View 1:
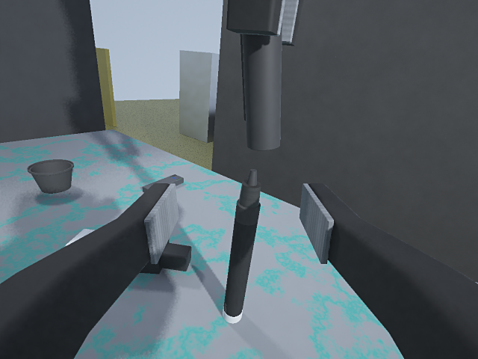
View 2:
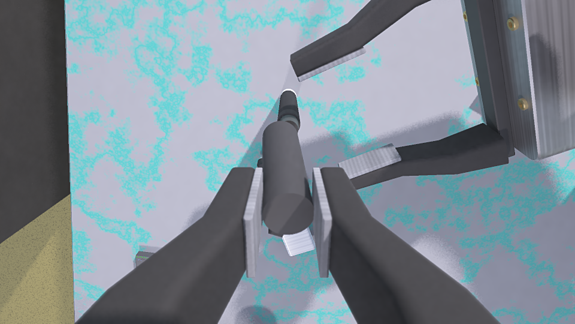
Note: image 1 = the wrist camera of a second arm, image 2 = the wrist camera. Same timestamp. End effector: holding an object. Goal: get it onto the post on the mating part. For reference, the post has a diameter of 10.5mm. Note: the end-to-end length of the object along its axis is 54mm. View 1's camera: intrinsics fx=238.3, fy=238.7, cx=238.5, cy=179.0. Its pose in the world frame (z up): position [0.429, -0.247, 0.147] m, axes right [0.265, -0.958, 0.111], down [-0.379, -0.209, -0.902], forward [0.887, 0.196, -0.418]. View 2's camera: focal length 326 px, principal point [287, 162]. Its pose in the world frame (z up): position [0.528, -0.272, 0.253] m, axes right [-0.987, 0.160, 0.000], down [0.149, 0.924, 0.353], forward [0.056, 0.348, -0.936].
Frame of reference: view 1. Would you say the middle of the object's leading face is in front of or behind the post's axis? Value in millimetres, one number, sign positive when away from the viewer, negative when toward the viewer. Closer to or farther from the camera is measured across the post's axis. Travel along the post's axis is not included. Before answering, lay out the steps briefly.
View 1: leading end at [263, 145], post at [253, 170]
View 2: leading end at [280, 137], post at [288, 133]
Let g be the gap along the axis, d the offset away from view 1's camera, and s the offset to the right in view 1
s ≈ 2.8 mm
In view 1 it looks 12.0 mm out along the axis: 0.93 g + 0.38 d = 12.0
In view 2 it looks -3.8 mm across the axis (right is positive): -0.96 d - 0.29 s = -3.8
Solving: g = 11.6 mm, d = 3.1 mm
So: +3.1
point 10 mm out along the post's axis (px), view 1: [256, 150]
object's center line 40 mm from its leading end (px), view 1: [262, 48]
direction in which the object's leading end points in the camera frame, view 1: [0.06, 0.91, 0.42]
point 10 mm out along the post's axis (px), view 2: [288, 139]
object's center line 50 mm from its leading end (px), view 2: [287, 206]
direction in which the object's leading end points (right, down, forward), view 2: [-0.07, -0.49, 0.87]
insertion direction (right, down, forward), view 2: [0.00, -0.35, 0.94]
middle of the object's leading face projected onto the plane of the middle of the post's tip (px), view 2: [280, 130]
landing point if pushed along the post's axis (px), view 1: [259, 168]
